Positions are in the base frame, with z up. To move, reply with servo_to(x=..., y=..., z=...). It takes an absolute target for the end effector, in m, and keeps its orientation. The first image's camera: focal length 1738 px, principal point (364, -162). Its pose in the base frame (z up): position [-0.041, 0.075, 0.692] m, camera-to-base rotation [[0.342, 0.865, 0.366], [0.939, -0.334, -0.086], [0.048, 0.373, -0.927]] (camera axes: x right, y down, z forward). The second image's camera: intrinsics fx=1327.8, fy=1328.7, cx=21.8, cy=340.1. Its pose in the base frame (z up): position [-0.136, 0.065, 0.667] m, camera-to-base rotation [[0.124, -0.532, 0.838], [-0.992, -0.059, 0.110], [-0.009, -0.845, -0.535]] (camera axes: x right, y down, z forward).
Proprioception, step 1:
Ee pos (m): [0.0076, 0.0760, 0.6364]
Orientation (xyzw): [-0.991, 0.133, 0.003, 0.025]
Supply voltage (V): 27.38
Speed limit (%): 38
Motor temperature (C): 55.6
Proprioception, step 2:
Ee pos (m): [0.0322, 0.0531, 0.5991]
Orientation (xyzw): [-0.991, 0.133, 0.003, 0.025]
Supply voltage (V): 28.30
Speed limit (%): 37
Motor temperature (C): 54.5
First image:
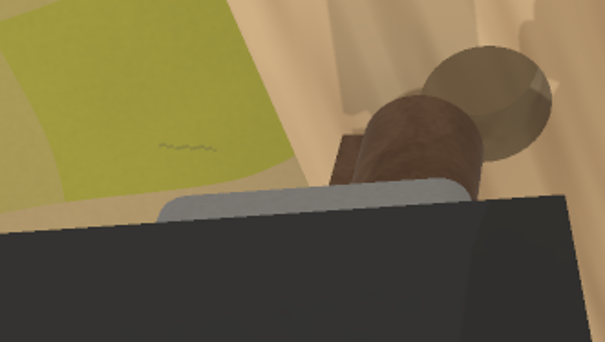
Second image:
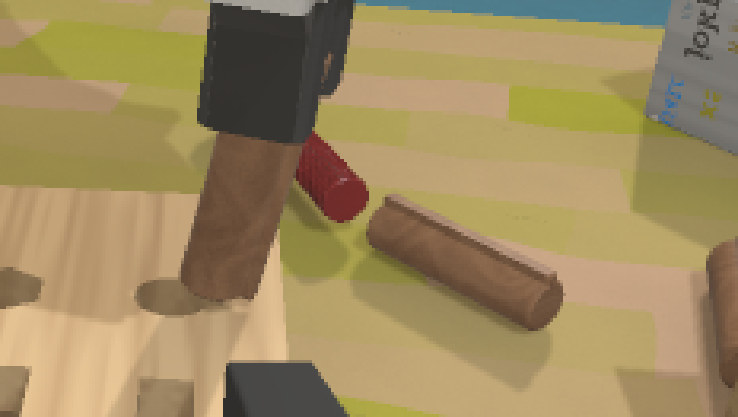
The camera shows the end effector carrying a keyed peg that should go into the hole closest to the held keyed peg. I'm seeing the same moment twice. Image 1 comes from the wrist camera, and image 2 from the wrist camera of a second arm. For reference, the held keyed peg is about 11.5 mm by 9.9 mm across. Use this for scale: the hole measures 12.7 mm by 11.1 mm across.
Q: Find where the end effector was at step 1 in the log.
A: [0.0076, 0.0760, 0.6364]
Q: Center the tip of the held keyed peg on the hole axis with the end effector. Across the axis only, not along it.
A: servo_to(x=0.0320, y=0.0588, z=0.5991)
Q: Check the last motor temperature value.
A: 54.5 C
